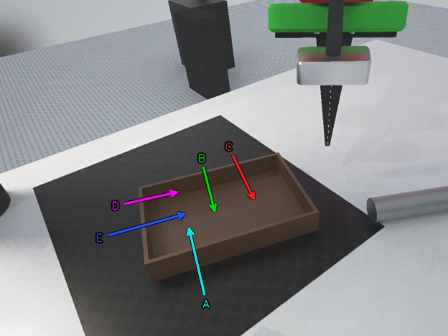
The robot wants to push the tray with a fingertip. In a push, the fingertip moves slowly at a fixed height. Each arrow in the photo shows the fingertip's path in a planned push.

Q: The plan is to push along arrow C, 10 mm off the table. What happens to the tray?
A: It slides, and turns clockwise by about 25° (seen from above).
